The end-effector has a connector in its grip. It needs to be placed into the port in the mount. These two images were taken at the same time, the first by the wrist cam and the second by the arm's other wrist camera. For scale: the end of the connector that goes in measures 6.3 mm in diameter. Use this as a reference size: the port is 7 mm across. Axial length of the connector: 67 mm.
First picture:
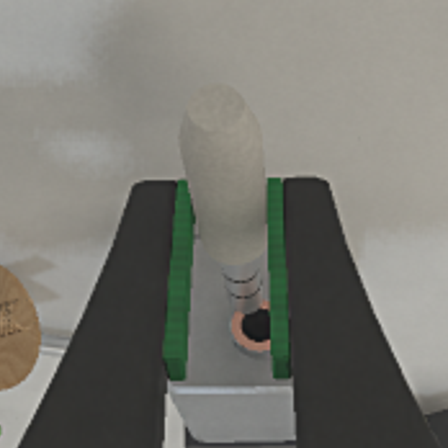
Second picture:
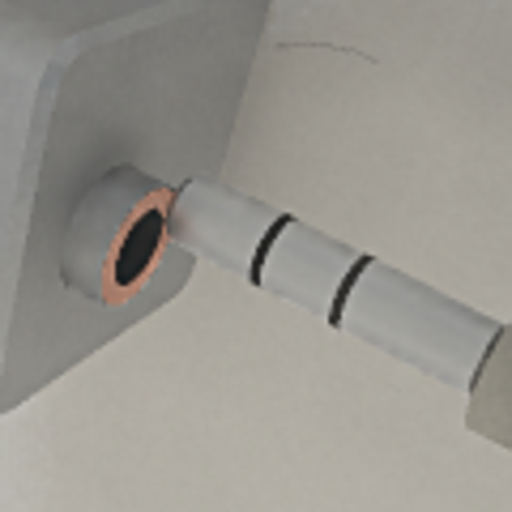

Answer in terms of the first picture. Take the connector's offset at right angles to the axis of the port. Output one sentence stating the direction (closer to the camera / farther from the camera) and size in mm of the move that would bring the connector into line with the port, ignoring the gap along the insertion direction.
Move it 5.4 mm closer to the camera.
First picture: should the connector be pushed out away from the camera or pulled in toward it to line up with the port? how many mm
pulled in toward the camera, 5.4 mm
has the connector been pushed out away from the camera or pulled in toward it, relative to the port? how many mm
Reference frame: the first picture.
pushed out away from the camera, 5.4 mm
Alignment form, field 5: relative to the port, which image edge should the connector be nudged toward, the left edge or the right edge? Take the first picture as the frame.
Right edge
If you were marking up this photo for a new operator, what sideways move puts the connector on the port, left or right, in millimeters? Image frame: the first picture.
Right, 1.8 mm
